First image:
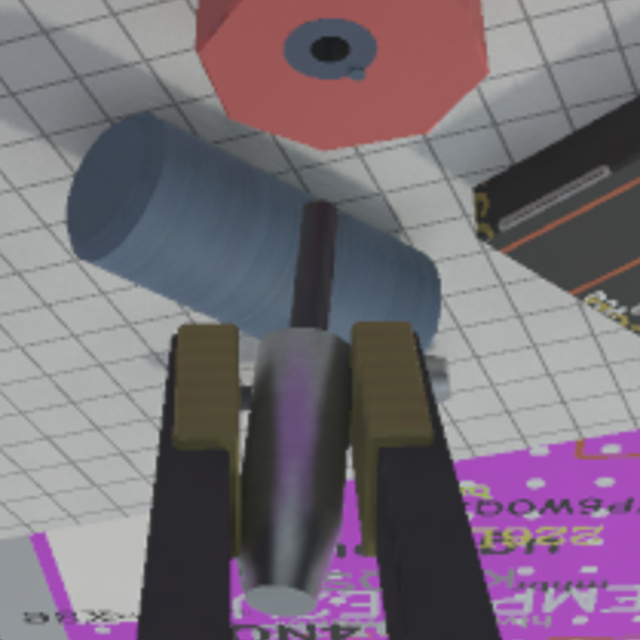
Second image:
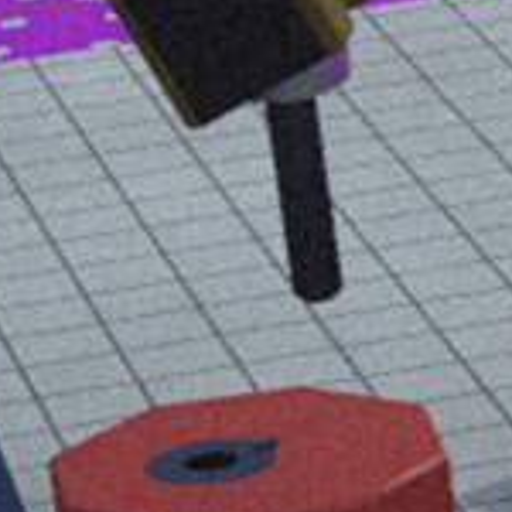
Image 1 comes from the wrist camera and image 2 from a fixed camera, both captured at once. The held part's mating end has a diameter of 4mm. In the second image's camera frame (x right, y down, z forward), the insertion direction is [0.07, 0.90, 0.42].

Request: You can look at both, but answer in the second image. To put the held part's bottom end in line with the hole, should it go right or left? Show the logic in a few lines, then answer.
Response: Tip at (319, 295), hole at (210, 461)
Gap along the axis ≈ 13.5 mm
Pushed straight in, it lands at (338, 459)
Its miss has a component of 127.3 px right
Scale that way ≈ 12.75 px/mm
Offset = 127.3 / 12.75 = 10.0 mm
=> Left

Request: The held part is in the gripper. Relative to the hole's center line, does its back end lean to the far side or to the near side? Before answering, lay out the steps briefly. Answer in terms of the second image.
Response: If it were straight, the held part would be seen about 72° from end-on
It's seen about 67° from end-on
Its back end leans 72 - 67 = 5° to the near side, so its tip points to the far side
=> Near side

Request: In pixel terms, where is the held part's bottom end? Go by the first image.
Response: (321, 206)

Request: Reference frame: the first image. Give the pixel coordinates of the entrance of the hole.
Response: (330, 49)

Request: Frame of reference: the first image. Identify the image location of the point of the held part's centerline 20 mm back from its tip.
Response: (304, 371)

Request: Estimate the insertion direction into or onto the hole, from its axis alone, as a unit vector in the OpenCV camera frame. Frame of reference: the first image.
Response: [0.00, -0.71, 0.70]

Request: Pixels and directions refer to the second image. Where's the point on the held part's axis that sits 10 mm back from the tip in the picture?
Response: (301, 176)

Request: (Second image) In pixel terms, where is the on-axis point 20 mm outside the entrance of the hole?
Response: (179, 218)

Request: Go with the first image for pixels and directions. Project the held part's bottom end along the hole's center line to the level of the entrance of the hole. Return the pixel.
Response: (319, 108)

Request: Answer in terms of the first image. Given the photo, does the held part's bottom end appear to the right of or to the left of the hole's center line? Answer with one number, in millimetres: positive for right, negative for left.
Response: -1.3

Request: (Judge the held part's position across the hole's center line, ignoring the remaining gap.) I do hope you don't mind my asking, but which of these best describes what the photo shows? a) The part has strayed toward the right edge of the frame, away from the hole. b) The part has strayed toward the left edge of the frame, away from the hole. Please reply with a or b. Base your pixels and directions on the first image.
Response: b

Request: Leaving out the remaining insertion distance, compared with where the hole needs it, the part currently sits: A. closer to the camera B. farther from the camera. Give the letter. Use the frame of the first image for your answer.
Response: B

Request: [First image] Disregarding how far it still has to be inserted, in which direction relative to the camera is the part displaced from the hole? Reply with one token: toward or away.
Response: away
